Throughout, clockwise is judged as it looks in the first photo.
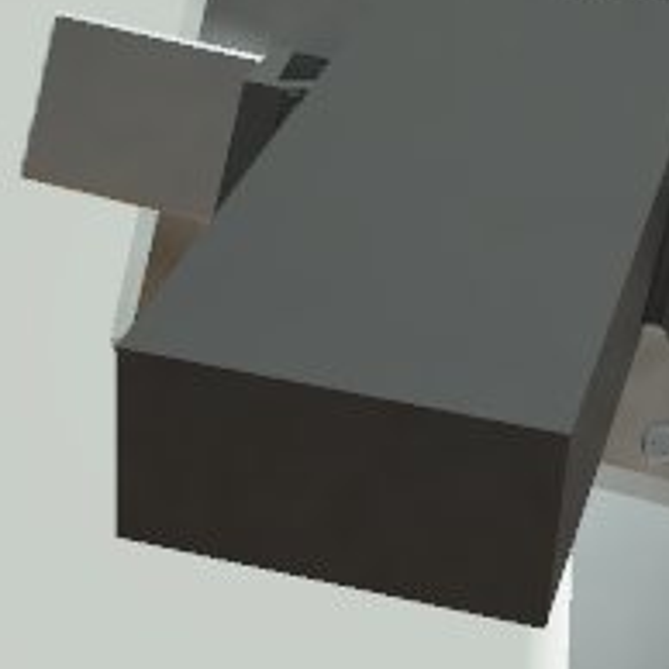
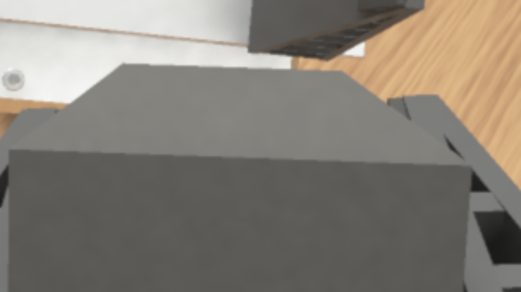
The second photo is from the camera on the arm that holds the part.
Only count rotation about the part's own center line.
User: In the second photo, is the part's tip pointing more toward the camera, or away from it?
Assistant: away
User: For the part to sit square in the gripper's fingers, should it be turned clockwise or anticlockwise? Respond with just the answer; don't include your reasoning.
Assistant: clockwise
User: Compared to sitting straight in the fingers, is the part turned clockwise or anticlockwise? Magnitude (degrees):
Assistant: 4.0° anticlockwise
